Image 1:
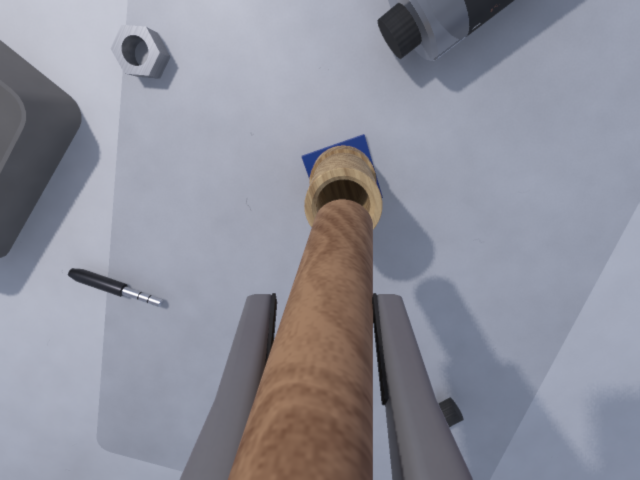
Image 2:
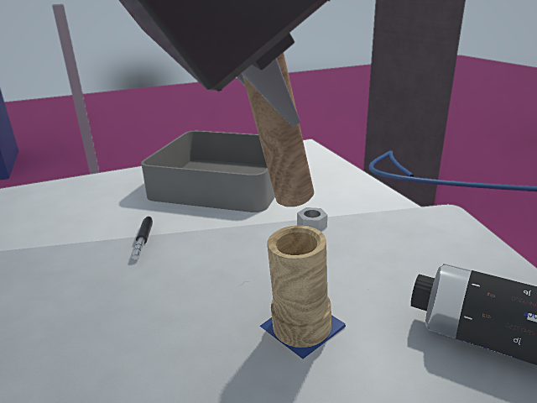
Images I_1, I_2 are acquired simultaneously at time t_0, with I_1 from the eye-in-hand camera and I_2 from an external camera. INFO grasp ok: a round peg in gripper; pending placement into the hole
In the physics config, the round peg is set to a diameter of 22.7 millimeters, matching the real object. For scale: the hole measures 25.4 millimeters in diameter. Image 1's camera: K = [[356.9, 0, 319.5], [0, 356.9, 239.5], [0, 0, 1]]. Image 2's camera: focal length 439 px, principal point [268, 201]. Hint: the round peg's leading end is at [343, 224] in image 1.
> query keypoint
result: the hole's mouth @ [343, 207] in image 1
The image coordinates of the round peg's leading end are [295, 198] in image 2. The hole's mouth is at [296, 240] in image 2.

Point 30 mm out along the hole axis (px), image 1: [343, 228]
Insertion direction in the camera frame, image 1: [0.06, -0.36, 0.93]
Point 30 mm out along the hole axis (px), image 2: [293, 198]
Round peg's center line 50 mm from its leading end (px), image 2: [276, 117]
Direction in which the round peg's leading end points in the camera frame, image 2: [0.24, 0.86, 0.46]
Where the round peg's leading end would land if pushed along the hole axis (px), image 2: [298, 240]
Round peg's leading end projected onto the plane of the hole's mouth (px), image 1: [343, 204]
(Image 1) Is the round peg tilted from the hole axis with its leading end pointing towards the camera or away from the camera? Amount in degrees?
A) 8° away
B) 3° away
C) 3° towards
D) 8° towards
D
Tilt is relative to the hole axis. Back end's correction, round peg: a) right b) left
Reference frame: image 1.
a
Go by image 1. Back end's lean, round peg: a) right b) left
b
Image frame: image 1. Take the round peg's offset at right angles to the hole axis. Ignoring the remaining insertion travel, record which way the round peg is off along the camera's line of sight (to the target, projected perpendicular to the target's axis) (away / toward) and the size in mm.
Toward, 1.3 mm
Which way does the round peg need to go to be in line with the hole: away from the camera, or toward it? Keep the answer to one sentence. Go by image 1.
It needs to go away from the camera.
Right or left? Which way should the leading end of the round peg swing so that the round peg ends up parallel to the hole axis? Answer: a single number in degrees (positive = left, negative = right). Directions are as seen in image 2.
9
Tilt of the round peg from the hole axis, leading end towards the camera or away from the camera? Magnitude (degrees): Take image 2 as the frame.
Towards, 1°
